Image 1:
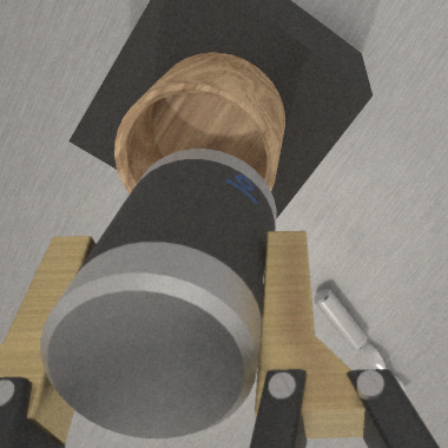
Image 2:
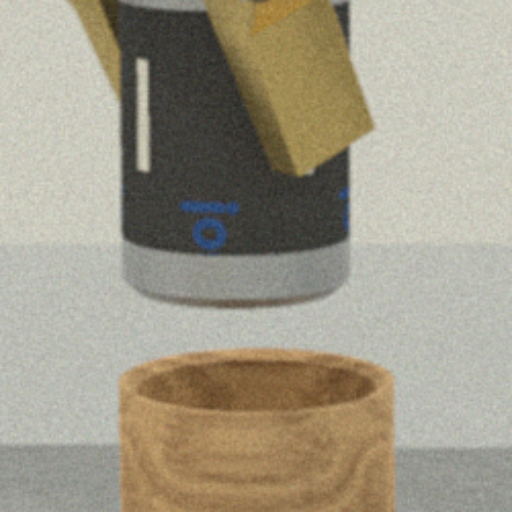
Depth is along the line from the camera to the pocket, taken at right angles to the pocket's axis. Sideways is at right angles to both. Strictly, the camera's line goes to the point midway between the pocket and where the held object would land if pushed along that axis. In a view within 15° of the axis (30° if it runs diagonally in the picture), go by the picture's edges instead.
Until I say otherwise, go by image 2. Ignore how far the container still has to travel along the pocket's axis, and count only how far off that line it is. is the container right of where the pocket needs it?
no

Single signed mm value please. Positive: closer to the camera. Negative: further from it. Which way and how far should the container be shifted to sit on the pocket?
-8.1

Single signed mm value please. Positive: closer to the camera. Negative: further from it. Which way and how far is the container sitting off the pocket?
8.1
